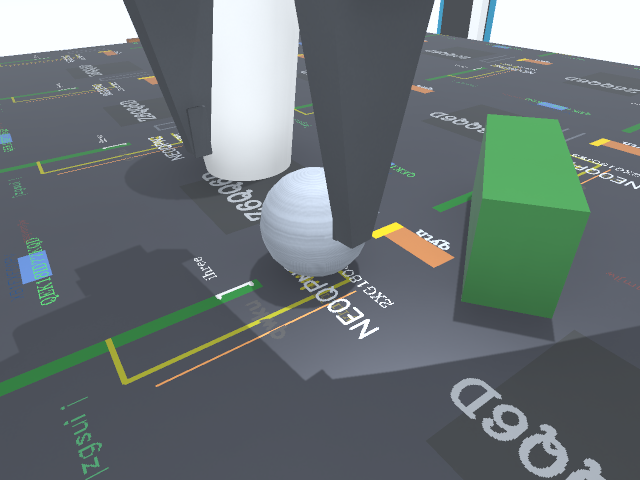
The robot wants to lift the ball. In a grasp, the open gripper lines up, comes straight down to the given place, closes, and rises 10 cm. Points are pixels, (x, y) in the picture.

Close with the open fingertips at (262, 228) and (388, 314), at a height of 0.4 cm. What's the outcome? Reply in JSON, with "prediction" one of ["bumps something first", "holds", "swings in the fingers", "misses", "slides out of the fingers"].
{"prediction": "holds"}
